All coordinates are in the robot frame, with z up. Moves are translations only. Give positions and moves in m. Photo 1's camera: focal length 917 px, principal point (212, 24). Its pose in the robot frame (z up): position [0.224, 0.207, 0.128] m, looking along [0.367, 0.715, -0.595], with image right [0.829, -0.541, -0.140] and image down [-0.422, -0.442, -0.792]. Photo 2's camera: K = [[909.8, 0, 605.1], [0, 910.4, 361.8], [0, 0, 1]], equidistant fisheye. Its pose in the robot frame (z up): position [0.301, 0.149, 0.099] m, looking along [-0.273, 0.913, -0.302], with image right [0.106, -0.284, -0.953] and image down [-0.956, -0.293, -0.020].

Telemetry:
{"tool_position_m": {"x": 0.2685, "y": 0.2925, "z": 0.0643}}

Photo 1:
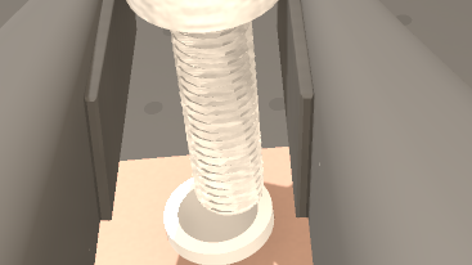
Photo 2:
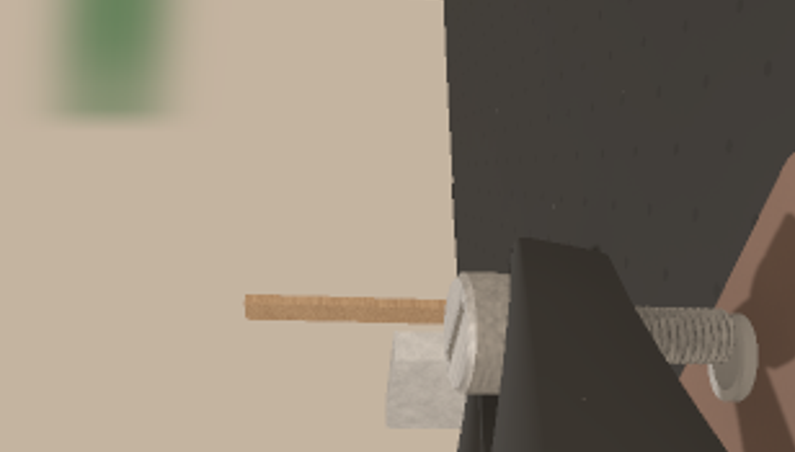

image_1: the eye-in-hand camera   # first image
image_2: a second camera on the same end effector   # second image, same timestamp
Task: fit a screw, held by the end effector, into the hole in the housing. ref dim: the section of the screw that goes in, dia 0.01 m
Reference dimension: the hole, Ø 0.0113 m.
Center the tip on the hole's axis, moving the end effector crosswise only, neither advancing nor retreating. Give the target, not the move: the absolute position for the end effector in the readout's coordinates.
{"x": 0.2652, "y": 0.2908, "z": 0.0643}
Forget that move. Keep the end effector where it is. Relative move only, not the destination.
{"x": 0.0000, "y": 0.0000, "z": 0.0000}
